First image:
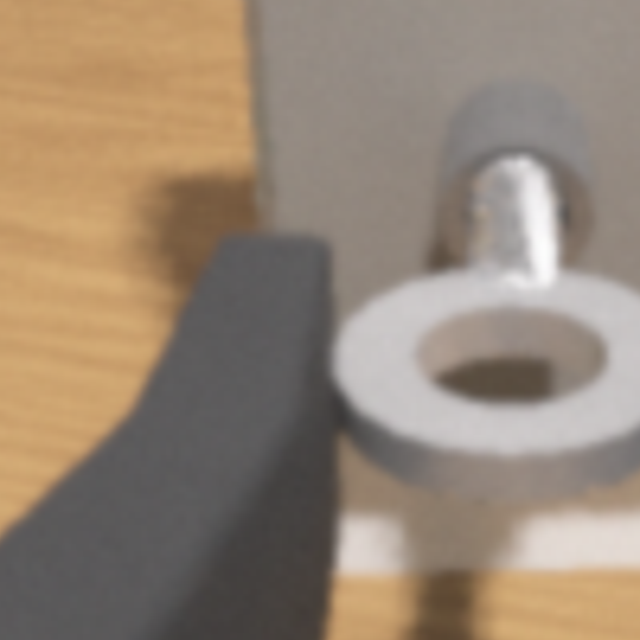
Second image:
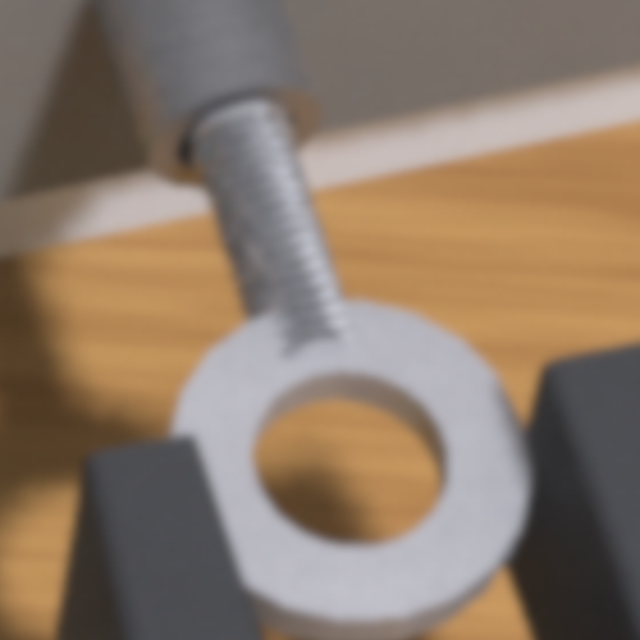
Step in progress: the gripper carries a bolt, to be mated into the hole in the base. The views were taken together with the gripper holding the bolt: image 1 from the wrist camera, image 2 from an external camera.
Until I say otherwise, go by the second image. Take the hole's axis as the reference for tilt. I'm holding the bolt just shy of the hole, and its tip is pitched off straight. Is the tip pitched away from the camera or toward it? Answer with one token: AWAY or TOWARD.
TOWARD
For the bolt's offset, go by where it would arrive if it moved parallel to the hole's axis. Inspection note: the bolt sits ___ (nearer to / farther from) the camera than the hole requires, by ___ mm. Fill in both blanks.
Nearer to, 1.6 mm
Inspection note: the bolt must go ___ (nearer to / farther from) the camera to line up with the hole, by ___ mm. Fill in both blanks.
Farther from, 1.6 mm
